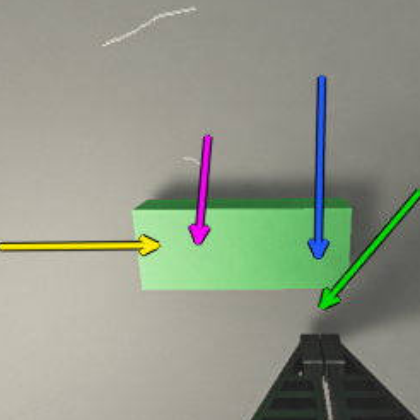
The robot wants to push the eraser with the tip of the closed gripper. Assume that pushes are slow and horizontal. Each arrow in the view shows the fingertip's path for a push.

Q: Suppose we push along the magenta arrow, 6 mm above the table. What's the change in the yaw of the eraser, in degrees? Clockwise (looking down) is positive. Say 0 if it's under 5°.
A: -23
